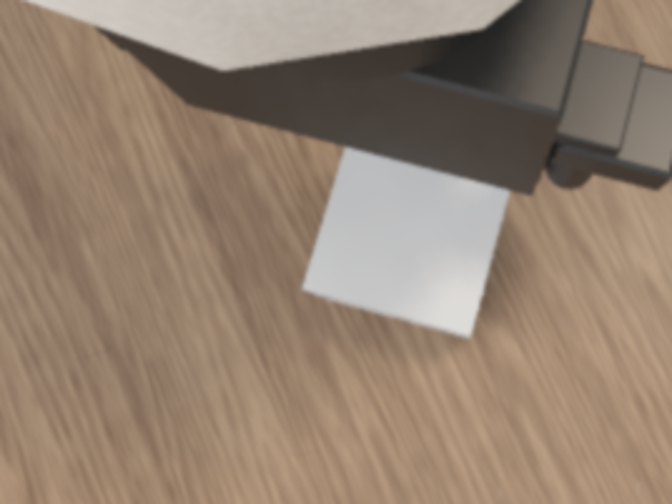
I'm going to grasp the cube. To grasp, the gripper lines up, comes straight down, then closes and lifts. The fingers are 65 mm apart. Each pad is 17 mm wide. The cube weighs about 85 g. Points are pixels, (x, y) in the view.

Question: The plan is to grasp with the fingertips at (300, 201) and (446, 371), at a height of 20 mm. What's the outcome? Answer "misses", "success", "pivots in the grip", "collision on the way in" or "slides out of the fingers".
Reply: slides out of the fingers
